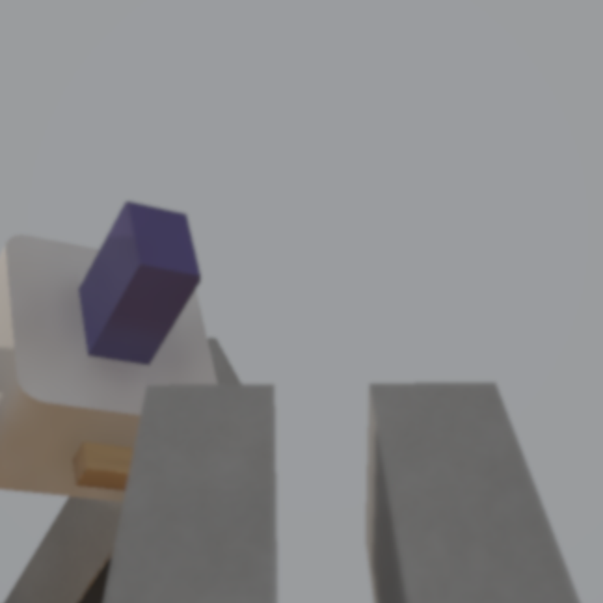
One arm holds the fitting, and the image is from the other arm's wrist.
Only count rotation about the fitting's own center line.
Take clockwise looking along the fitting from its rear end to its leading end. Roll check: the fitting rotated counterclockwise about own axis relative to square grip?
Yes

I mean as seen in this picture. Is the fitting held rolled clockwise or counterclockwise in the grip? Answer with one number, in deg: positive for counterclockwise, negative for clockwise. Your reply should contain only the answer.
-17

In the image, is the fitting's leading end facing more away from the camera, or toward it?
Toward
